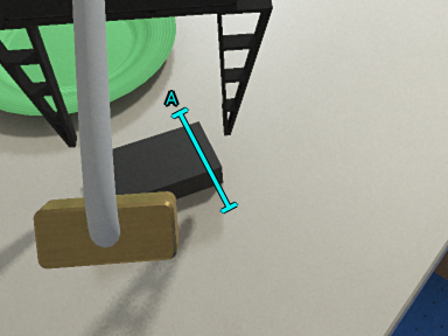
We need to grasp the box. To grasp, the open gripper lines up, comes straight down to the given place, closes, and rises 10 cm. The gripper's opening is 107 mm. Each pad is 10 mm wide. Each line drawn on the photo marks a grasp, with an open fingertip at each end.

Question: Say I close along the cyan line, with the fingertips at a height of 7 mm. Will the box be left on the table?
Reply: No.
